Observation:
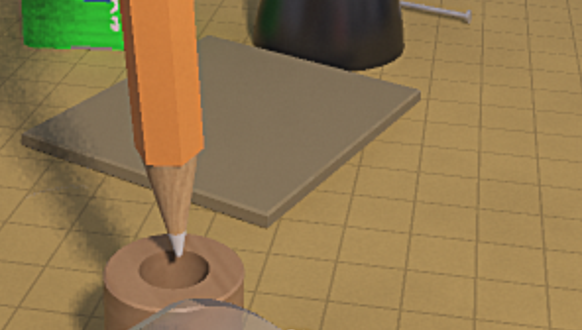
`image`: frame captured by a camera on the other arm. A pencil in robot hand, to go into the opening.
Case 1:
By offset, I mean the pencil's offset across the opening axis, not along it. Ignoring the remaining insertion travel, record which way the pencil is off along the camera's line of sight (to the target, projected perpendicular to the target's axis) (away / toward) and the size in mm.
Away, 1.3 mm

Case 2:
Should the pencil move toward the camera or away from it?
toward

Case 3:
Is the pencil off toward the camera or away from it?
away

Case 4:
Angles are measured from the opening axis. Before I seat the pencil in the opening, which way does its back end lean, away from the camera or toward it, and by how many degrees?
Toward the camera, by 9 degrees.

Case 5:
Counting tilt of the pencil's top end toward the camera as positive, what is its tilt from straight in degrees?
9°

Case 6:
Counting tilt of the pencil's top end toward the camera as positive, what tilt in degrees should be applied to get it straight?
-9°

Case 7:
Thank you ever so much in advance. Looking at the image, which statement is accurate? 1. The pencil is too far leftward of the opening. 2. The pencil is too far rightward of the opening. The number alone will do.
2

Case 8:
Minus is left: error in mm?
0.7 mm

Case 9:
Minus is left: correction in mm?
-0.7 mm

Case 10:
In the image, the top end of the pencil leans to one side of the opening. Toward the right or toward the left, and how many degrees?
Toward the left, 4°

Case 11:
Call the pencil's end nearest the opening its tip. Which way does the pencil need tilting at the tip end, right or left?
Left
